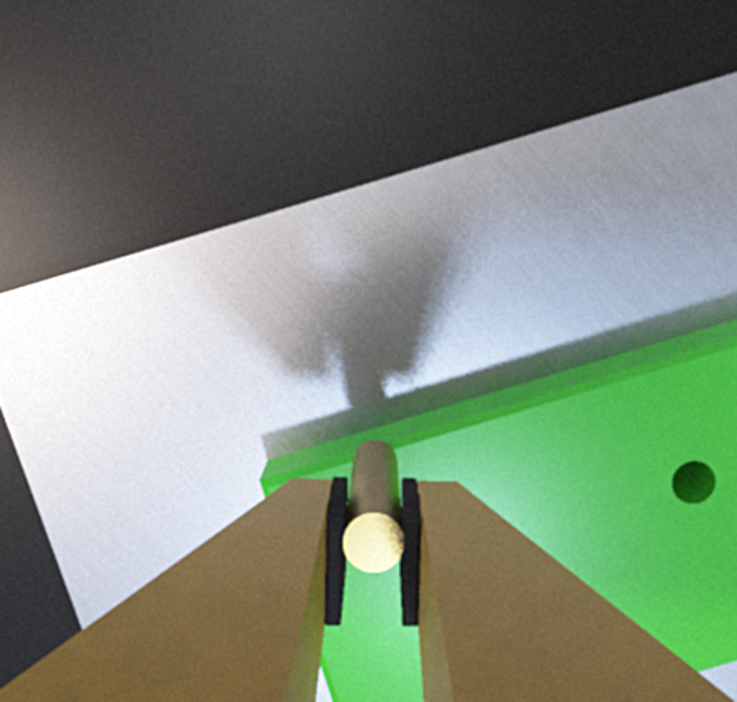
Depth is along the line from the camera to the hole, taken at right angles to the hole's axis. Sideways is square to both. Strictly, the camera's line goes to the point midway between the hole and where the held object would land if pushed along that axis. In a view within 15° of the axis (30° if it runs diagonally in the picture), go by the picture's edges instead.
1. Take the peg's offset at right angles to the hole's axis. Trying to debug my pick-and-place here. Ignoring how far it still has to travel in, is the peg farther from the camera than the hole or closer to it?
Closer
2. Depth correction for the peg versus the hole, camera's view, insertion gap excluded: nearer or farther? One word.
farther
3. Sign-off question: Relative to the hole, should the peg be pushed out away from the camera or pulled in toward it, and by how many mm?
Out away from the camera, 23 mm
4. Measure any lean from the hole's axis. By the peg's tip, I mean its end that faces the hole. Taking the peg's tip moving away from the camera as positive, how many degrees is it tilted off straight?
2°
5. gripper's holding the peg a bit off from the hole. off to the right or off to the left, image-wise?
to the left
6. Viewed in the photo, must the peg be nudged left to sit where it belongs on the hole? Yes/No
No
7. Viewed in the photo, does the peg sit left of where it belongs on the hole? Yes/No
Yes
